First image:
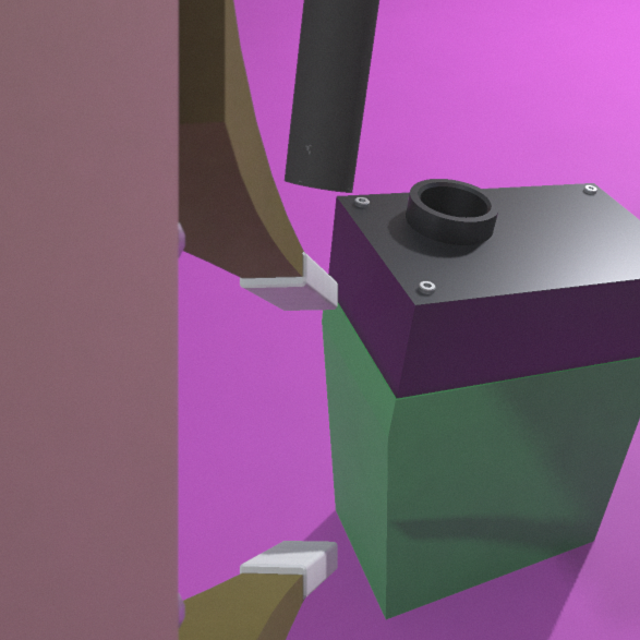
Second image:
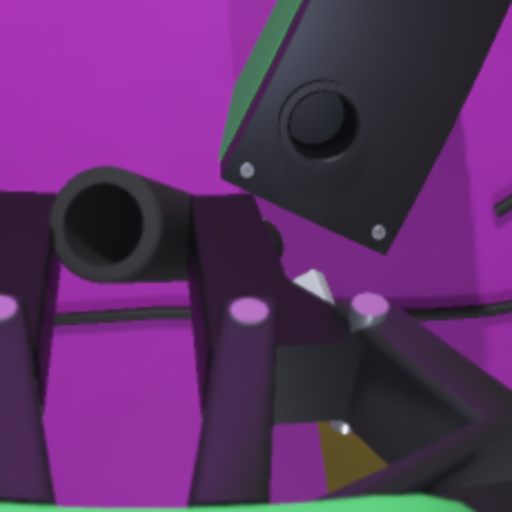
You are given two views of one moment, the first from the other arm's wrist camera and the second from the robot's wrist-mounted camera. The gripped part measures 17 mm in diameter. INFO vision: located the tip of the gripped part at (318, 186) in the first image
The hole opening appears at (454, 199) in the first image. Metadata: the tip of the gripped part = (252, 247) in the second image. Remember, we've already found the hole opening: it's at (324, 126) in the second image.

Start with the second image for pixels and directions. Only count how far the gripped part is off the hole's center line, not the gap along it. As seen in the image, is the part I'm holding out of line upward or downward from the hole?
downward

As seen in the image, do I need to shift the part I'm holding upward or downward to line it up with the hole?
upward

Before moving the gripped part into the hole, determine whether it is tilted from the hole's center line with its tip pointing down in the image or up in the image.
down

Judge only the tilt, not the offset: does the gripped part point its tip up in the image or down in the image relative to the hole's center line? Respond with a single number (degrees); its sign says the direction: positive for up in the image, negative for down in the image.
-17

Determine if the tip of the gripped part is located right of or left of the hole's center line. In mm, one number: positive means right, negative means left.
-19.2

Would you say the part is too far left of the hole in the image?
Yes

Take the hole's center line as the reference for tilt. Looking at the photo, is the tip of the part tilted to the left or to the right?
To the right.

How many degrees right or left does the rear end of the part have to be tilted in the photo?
12° right.
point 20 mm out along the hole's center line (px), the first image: (471, 125)
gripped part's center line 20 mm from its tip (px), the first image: (329, 99)
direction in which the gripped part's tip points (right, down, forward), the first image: [-0.17, 0.92, 0.36]
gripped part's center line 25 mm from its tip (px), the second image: (235, 245)
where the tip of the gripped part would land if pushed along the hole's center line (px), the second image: (252, 243)
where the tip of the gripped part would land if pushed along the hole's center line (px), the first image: (317, 202)
